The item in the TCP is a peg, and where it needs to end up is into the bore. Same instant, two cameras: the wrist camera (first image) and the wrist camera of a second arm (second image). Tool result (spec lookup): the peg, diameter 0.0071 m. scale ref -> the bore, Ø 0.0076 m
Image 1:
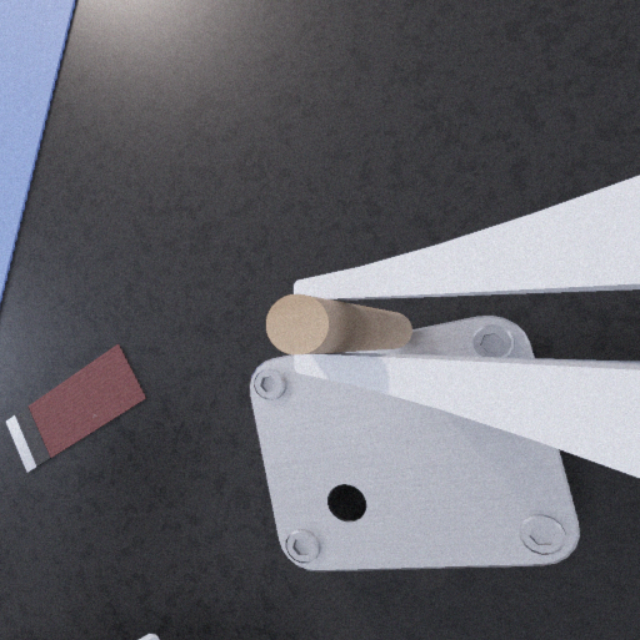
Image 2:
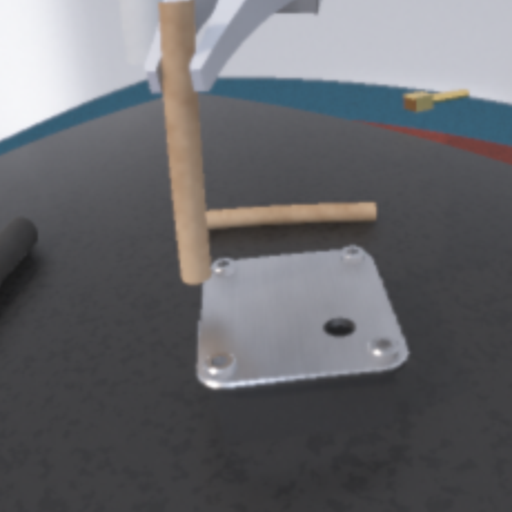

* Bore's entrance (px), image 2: [339, 327]
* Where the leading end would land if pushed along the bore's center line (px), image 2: [201, 302]
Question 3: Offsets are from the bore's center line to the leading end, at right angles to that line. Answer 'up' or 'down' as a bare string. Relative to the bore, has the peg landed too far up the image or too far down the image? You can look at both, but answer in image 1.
up
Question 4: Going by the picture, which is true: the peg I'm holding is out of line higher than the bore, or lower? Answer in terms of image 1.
higher
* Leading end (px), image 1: [391, 330]
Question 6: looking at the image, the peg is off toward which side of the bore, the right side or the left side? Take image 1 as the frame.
the right side
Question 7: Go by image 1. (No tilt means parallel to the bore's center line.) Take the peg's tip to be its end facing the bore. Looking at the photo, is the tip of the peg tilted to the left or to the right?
To the left.
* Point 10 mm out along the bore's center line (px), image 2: [339, 289]
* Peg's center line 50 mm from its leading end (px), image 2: [179, 66]
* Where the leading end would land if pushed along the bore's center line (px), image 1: [399, 332]
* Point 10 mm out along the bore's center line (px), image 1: [333, 509]
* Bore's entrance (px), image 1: [346, 503]
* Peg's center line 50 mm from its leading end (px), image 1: [326, 326]
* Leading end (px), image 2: [196, 276]
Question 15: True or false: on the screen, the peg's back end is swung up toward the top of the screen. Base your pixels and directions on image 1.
False
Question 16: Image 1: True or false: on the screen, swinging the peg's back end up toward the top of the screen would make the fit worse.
False
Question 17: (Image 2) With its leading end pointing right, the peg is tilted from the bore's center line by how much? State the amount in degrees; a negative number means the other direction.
-3
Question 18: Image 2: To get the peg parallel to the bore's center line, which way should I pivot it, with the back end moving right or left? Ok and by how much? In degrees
Left, 3 deg
